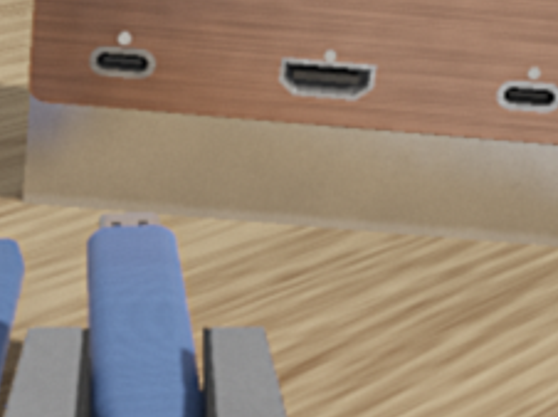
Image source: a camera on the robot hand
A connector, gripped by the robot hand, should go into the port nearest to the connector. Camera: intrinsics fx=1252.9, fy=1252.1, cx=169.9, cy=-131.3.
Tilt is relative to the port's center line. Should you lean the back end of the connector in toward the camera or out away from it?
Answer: away
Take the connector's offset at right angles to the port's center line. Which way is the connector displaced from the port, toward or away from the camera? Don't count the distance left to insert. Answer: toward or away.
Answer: away
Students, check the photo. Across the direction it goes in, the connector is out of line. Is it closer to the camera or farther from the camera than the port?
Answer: Farther
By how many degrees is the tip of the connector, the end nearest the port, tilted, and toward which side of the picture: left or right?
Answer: 4° to the left
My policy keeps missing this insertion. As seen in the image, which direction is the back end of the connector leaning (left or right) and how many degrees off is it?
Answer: Right, 4 degrees
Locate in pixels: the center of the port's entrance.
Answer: [122, 62]
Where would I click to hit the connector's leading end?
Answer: [128, 220]
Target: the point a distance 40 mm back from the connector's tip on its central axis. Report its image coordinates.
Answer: [147, 404]
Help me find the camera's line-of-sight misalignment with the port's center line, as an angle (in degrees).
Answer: 23°
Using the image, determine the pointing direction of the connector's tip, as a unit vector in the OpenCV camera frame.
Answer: [-0.08, -0.21, 0.98]
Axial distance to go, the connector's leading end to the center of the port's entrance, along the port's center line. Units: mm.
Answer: 44.9 mm
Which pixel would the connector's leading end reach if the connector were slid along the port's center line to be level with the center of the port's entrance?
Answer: [136, 82]
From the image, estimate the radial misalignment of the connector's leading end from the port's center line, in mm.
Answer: 4.3 mm
